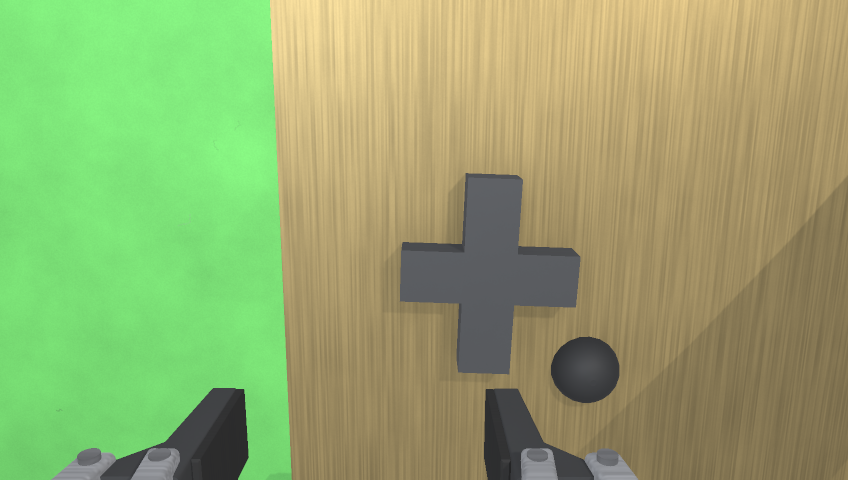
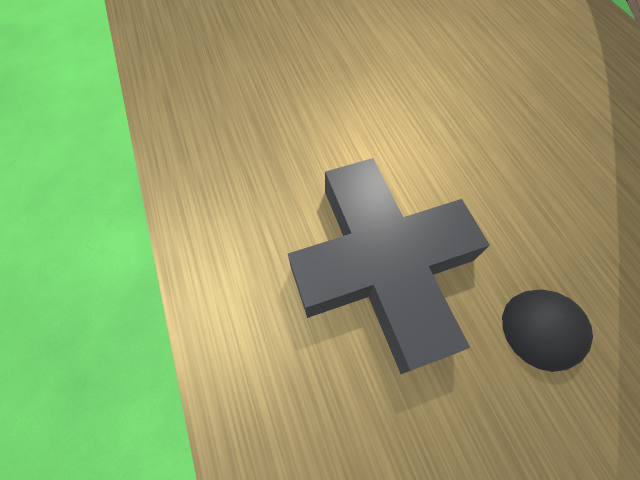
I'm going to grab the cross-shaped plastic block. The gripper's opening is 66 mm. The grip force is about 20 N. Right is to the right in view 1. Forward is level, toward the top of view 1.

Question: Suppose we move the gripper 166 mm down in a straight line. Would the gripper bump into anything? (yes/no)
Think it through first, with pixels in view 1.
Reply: Path of the gripper's tip: (365, 423) to (393, 268)
Height above the table: 170 mm to 4 mm
After 151 mm, a finger hits the cross-shaped plastic block at (457, 257).
Answer: yes
